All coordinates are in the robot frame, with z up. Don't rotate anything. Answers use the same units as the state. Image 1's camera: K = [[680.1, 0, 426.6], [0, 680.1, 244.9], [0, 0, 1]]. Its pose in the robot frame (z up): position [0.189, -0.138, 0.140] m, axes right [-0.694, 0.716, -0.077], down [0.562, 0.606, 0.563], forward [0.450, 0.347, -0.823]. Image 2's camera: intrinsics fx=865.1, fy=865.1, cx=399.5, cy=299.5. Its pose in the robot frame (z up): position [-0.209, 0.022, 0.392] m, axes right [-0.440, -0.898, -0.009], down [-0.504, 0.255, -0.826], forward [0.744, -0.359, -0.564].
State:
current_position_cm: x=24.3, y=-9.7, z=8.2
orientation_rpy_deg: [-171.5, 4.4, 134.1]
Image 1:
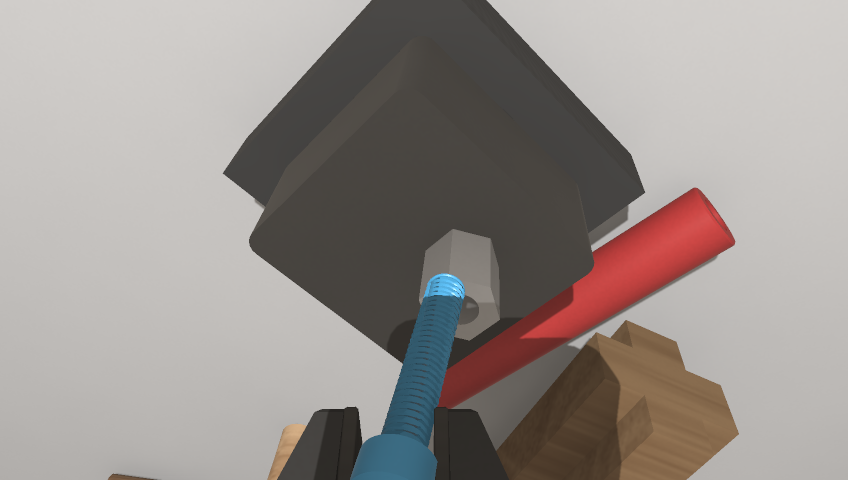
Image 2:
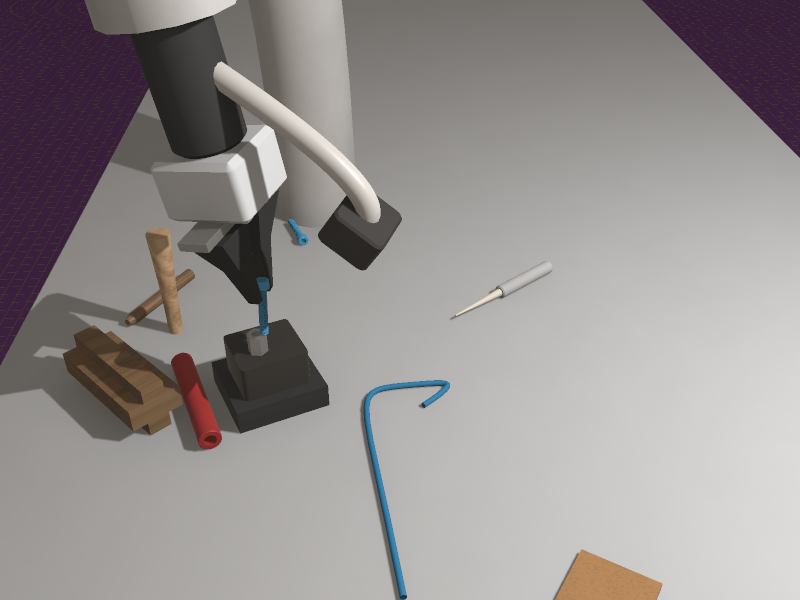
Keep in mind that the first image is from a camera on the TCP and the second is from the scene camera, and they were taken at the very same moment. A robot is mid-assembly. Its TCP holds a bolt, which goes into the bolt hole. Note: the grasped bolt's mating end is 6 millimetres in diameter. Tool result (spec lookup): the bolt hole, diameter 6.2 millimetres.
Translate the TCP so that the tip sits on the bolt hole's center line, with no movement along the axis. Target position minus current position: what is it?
x=0.2, y=0.5, z=0.0
